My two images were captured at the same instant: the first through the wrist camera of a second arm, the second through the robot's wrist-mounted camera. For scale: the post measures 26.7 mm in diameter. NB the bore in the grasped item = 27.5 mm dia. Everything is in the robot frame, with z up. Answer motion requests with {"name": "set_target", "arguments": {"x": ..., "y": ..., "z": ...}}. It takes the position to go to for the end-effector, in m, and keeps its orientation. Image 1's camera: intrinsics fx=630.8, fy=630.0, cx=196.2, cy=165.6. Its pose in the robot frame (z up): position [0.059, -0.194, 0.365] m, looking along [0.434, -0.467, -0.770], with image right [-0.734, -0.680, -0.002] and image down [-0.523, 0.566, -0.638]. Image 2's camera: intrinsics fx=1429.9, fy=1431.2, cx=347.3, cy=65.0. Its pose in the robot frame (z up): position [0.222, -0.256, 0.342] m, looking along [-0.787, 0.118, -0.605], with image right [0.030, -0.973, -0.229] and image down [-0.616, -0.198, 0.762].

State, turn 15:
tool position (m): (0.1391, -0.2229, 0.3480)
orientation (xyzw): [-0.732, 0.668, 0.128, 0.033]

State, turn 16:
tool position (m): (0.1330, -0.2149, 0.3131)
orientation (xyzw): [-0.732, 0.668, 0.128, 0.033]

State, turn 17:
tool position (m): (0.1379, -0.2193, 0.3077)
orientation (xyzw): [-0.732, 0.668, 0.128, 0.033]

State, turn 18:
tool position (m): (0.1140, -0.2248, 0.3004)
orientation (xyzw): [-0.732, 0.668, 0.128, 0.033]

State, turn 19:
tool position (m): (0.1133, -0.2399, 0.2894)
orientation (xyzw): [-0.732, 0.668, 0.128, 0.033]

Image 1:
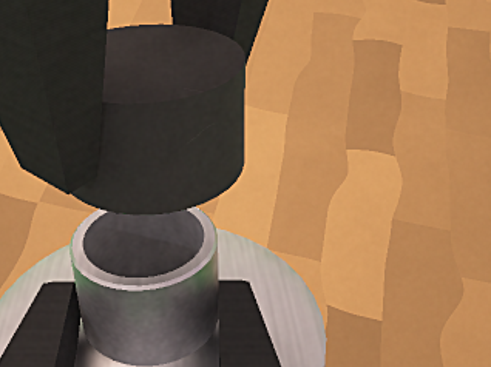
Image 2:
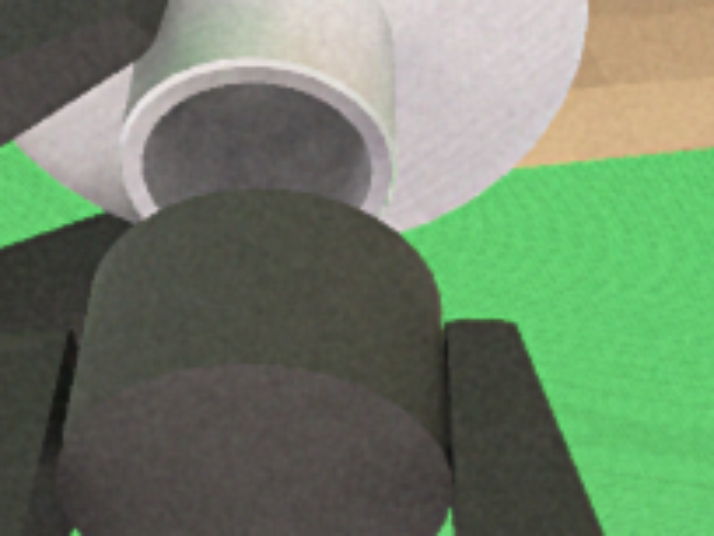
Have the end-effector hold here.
{"name": "set_target", "arguments": {"x": 0.1133, "y": -0.2399, "z": 0.2894}}

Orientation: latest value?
[-0.732, 0.668, 0.128, 0.033]
